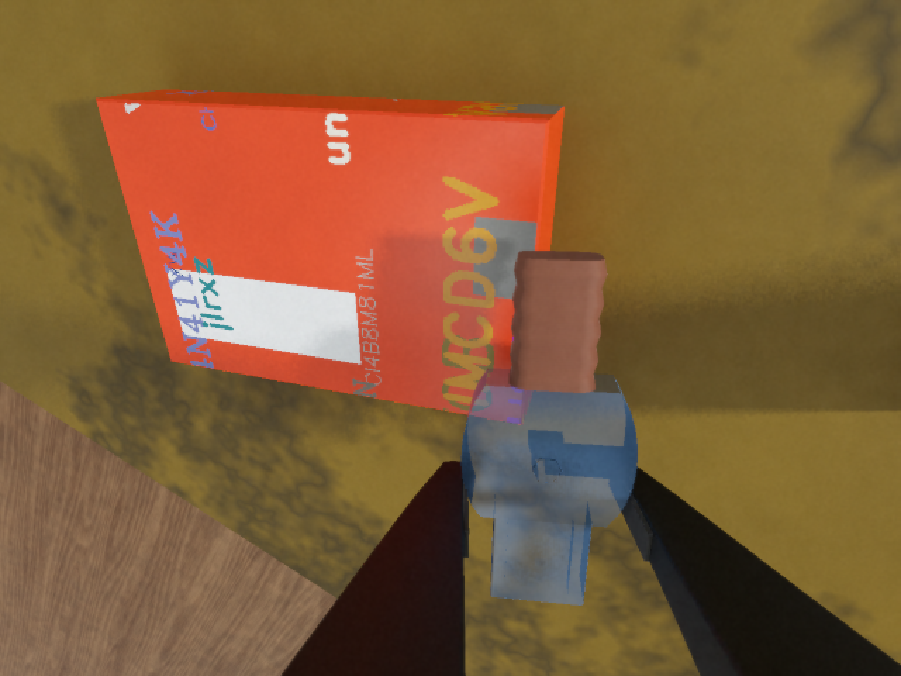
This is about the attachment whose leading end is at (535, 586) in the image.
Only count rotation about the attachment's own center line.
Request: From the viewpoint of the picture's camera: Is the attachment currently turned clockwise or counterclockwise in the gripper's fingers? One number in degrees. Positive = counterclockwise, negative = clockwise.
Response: -6
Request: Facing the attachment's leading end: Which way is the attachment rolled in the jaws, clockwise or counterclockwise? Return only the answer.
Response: counterclockwise
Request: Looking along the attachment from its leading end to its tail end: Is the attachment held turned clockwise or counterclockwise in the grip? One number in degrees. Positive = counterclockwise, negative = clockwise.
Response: 6
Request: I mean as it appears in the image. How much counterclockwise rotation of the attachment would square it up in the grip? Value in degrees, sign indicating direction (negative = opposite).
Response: 6
